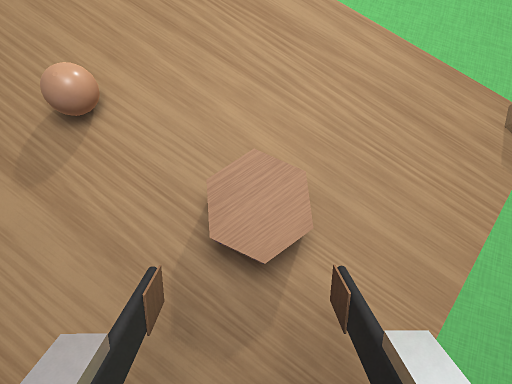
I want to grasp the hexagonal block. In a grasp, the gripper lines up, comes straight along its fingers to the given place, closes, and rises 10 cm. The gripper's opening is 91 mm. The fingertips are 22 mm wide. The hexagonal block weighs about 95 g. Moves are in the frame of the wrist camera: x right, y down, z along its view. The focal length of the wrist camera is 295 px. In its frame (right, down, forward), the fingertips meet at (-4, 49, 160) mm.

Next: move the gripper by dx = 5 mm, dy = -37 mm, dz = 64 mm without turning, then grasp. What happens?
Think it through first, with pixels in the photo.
Open fingertips: (196, 208) and (316, 208)
Their height above the table: 17 mm
Way in: clear.
The fingers overlap it by 29 mm from their tips.
Width at the pads: 72 mm
Once gripped, the pads press on it head-on.
Weight: about 95 g
Center of mass: (258, 208)
The pads can hold that.
Answer: It's held firmly, and lifts cleanly.
